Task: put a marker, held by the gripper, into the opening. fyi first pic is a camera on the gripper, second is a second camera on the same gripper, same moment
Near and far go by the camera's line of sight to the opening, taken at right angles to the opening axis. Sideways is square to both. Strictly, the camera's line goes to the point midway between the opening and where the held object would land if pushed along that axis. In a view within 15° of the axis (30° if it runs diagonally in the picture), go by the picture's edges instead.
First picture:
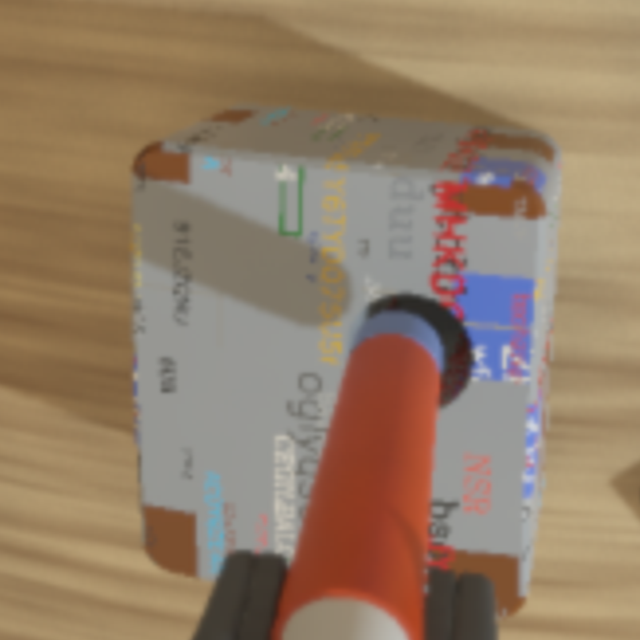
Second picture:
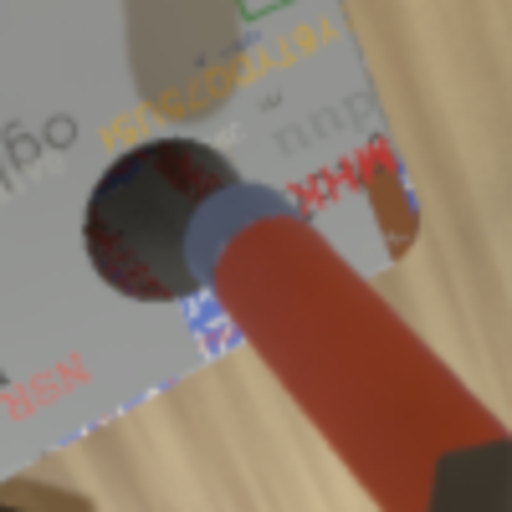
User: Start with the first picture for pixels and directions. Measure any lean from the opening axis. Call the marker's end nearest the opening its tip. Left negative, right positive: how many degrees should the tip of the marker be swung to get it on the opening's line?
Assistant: 6°

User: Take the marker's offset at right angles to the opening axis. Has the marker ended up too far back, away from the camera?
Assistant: No
